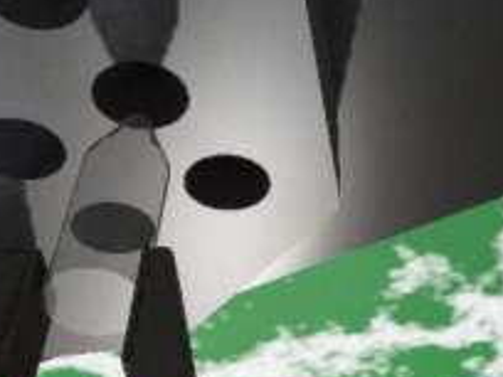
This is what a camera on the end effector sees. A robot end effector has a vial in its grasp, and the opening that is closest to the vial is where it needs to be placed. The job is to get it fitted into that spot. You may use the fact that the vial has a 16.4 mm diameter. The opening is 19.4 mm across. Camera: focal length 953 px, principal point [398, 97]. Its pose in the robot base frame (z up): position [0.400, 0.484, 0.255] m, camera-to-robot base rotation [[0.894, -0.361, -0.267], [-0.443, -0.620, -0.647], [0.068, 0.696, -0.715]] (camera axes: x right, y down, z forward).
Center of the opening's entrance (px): [140, 96]
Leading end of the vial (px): [138, 121]
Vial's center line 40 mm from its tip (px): [101, 267]
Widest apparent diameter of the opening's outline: 99 px
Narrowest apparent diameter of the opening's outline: 67 px
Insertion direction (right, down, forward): [-0.07, -0.70, 0.71]
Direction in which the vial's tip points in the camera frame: [-0.06, -0.60, 0.80]
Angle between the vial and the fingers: 0.6 degrees
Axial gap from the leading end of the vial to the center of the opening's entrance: 3 mm
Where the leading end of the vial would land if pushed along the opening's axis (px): [140, 109]
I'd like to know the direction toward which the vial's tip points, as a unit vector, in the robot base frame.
[-0.05, -0.12, -0.99]
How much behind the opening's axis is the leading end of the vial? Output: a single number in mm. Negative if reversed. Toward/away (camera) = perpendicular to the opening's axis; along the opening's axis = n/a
+4
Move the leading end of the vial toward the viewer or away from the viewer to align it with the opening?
Toward
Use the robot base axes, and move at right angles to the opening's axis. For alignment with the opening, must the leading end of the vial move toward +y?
Yes
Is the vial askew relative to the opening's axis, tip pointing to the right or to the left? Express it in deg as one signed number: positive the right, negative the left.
+2.6
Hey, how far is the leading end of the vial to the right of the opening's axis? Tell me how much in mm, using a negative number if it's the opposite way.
0
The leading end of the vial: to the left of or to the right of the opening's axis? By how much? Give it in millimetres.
0 mm
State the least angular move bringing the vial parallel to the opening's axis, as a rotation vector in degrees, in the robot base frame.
[7, -3, 0]
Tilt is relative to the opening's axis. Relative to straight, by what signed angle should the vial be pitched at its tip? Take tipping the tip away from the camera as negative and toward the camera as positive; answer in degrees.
+7.0°
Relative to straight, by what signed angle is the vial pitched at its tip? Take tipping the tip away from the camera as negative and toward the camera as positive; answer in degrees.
-7.0°
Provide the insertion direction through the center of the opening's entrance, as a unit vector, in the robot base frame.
[0.00, 0.00, -1.00]
